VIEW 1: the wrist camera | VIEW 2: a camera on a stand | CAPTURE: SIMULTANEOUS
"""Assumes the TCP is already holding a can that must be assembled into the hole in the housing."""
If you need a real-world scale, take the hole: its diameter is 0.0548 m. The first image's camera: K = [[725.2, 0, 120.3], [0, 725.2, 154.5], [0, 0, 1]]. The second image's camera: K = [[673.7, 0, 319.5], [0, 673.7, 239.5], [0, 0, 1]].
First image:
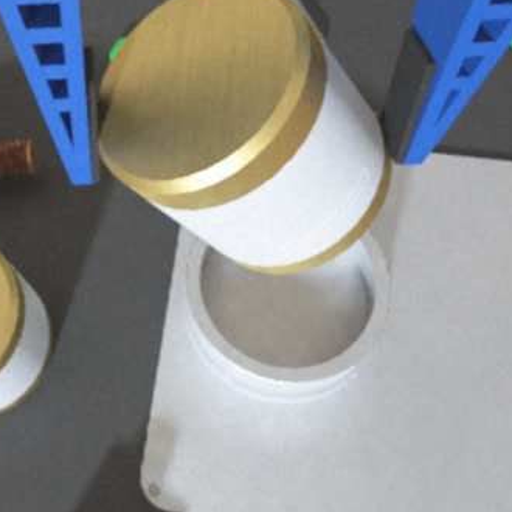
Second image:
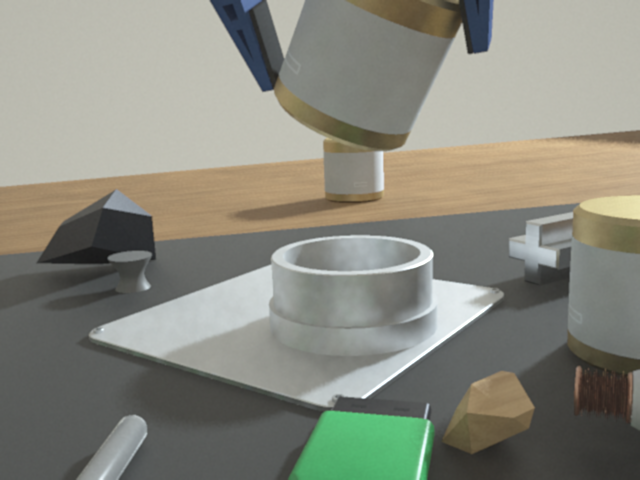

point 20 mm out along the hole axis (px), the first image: (291, 261)
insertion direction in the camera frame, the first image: [0.12, 0.43, 0.89]
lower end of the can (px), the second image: (338, 118)
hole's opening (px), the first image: (286, 279)
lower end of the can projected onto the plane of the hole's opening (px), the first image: (278, 245)
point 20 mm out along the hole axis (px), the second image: (350, 203)
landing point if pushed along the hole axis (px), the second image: (343, 260)
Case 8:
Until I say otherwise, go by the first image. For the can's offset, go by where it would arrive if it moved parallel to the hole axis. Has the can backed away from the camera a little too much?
Yes
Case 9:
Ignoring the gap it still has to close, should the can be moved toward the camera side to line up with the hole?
Yes
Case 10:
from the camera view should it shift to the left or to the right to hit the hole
to the right
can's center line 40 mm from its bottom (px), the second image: (382, 12)
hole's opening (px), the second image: (351, 252)
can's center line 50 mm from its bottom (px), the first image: (195, 83)
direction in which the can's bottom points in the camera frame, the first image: [0.57, 0.43, 0.70]
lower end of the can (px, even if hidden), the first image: (292, 180)
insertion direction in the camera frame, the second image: [0.04, 0.97, 0.22]
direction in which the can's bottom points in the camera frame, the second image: [-0.35, 0.81, 0.47]
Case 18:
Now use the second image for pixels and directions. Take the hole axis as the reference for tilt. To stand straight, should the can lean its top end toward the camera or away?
away
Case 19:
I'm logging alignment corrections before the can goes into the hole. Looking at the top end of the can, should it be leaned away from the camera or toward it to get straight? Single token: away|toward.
away
